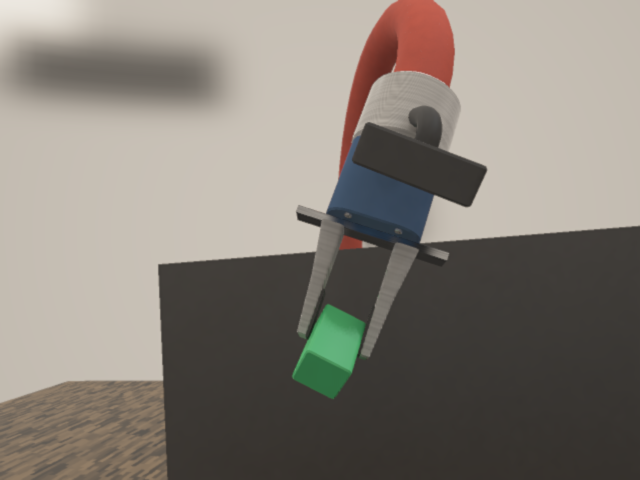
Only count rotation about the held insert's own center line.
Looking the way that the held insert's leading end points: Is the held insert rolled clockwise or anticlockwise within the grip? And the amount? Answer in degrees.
10° anticlockwise
